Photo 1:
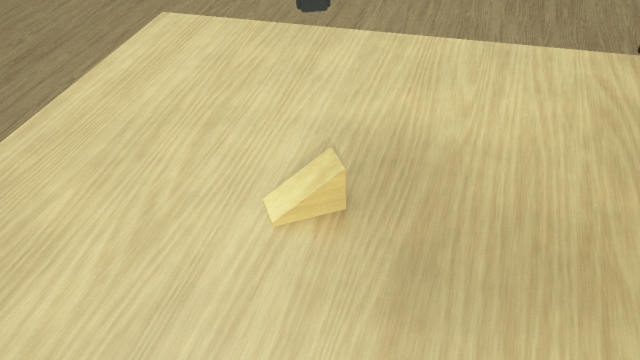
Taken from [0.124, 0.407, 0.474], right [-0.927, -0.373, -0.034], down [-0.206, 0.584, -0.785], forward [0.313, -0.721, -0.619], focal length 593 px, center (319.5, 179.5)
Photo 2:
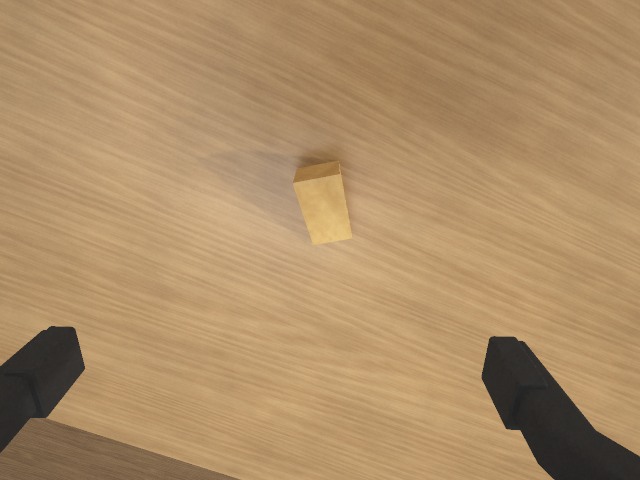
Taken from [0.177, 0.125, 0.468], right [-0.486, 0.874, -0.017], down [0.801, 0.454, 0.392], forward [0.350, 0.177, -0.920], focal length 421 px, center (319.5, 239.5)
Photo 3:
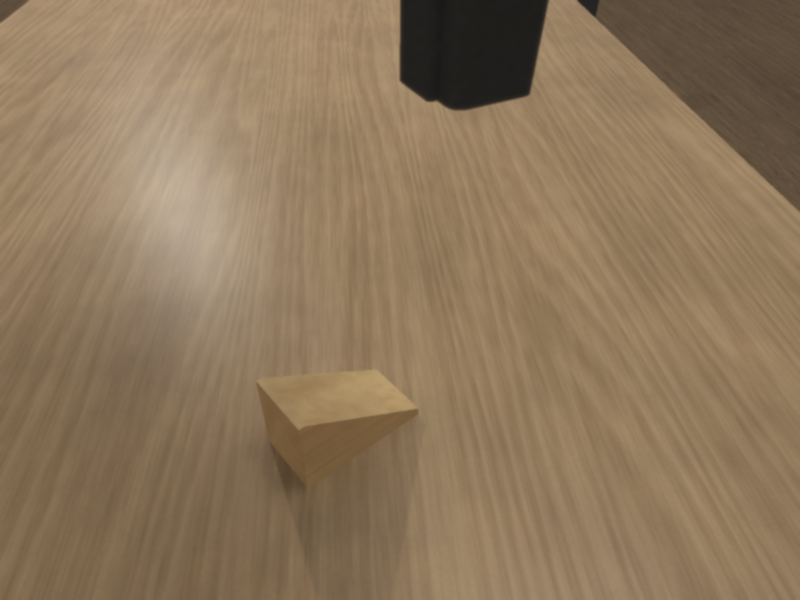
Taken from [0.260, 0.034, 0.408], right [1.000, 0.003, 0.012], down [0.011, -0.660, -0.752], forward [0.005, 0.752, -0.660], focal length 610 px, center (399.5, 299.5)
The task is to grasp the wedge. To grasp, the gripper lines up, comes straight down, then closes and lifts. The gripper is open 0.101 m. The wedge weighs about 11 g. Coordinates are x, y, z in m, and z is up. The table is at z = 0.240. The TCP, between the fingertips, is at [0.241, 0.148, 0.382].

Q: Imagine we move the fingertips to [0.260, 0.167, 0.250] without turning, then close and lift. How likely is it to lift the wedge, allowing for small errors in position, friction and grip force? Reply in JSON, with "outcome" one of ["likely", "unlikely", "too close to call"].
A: {"outcome": "unlikely"}

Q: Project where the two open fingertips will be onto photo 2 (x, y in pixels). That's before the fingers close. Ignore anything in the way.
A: [229, 238] and [409, 241]

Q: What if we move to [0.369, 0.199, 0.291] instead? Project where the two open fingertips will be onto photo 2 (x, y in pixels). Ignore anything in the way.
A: [188, 441] and [363, 446]

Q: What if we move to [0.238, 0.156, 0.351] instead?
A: [158, 289] and [474, 296]
